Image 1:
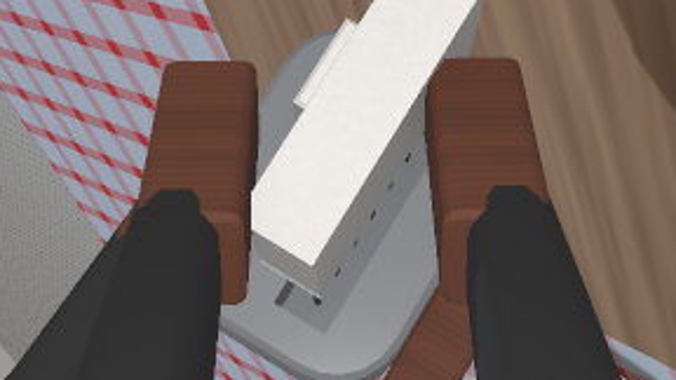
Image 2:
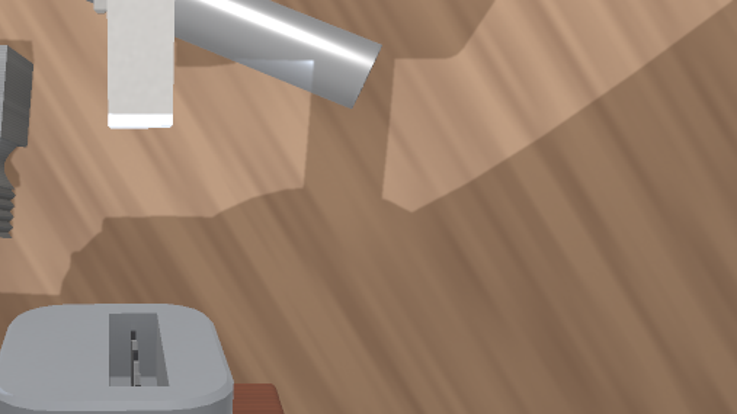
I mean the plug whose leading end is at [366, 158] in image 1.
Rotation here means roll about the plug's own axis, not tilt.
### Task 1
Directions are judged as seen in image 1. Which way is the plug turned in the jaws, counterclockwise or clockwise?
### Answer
clockwise

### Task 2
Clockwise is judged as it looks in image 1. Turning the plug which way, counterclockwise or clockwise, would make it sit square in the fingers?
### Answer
counterclockwise

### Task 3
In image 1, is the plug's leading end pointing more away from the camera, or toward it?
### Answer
away

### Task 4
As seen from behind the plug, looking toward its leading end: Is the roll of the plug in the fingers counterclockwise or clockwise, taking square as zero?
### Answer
clockwise
